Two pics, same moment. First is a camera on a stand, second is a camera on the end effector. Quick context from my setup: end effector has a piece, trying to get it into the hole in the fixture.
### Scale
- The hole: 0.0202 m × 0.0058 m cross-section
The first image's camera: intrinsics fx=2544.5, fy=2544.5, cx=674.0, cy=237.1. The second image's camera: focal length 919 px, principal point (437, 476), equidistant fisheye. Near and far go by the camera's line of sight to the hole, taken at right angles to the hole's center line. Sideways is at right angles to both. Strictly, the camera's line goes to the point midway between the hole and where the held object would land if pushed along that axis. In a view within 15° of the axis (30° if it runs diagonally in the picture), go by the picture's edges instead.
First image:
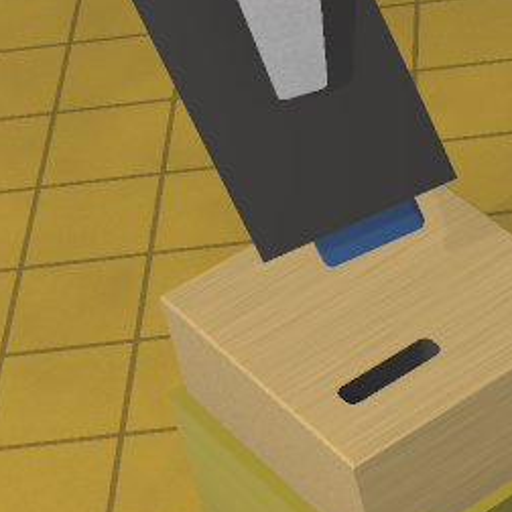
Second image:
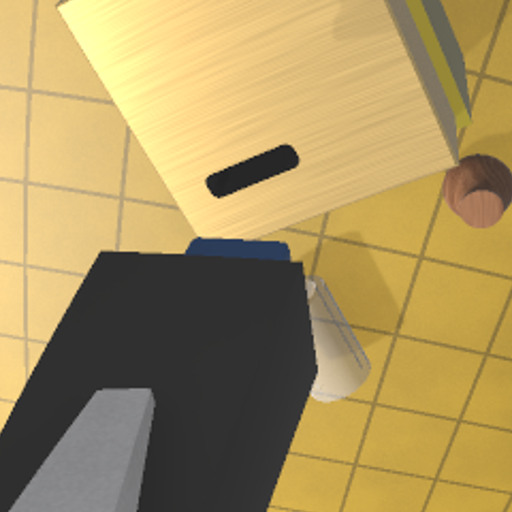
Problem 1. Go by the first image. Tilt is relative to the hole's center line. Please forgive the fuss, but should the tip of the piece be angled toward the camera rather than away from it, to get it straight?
Yes
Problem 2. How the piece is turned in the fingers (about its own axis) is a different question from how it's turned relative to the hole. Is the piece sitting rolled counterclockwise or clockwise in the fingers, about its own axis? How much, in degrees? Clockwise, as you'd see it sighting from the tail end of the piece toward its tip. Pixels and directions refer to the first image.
0°
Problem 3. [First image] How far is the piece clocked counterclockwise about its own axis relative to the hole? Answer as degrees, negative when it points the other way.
-21
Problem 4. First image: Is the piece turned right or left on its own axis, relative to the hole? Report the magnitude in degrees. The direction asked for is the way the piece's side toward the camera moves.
left, 21°
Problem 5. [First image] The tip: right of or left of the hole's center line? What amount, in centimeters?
right, 0.2 cm
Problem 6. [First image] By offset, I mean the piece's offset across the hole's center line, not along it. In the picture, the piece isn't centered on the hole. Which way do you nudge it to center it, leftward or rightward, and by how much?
Leftward, 2 mm
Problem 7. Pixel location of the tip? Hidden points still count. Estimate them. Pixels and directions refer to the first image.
(374, 240)
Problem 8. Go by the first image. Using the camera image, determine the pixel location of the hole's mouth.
(389, 370)
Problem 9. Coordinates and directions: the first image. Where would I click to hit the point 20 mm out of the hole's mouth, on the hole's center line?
(369, 285)
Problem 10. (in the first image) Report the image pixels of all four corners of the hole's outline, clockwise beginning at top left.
(333, 391), (425, 335), (444, 350), (351, 407)
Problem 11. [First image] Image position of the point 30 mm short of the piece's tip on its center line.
(316, 120)
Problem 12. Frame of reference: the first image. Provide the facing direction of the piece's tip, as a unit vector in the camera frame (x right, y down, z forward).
[0.23, 0.64, 0.73]
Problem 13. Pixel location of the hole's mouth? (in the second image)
(251, 171)
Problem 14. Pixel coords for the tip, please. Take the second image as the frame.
(241, 247)
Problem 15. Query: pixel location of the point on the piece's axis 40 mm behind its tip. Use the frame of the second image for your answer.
(161, 416)
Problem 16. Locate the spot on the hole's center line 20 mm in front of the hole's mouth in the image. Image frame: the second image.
(235, 220)
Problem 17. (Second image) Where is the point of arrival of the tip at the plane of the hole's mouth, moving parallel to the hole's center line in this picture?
(264, 171)
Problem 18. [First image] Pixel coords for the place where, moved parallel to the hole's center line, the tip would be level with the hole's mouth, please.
(403, 367)
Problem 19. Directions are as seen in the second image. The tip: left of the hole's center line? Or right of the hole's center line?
right
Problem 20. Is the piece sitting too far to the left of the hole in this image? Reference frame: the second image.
No
